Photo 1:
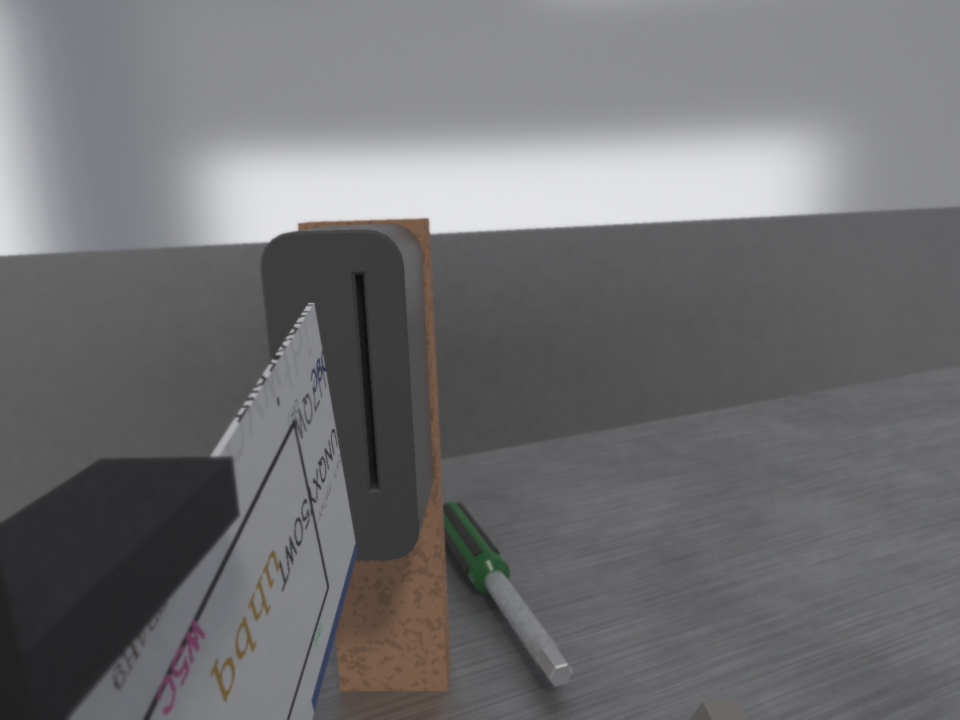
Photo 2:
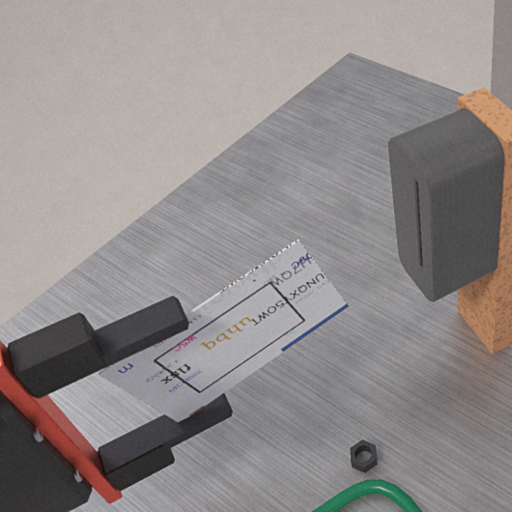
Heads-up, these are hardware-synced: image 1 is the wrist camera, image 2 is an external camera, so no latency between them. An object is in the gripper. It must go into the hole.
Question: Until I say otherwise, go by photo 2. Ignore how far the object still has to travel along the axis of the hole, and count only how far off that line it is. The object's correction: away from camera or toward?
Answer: Away from the camera.
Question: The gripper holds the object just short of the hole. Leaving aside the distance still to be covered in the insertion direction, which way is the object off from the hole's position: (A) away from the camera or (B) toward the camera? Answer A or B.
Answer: B
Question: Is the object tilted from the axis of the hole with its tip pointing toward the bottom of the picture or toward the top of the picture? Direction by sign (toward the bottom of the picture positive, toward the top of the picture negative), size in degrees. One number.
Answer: -9.1
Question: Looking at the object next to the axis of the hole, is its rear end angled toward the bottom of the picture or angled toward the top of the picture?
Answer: down
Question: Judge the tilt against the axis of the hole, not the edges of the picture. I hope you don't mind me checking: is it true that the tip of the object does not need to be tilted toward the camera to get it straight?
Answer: Yes
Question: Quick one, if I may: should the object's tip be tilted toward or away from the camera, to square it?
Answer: Away
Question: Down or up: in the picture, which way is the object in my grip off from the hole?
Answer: down
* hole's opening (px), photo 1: (366, 386)
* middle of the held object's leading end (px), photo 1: (335, 440)
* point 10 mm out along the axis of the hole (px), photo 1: (357, 397)
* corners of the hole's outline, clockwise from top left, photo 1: (354, 276), (362, 276), (377, 488), (370, 488)
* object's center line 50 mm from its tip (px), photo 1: (238, 692)
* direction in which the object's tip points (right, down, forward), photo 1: [0.03, -0.48, 0.88]
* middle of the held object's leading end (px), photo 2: (325, 275)
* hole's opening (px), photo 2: (418, 227)
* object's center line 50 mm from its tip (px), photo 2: (220, 346)
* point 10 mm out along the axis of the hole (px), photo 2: (398, 236)
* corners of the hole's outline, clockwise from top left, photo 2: (414, 180), (417, 183), (422, 268), (420, 265)
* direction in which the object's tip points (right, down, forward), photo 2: [0.82, -0.56, 0.12]
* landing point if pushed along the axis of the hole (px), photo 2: (423, 228)
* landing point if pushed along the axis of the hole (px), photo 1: (382, 374)
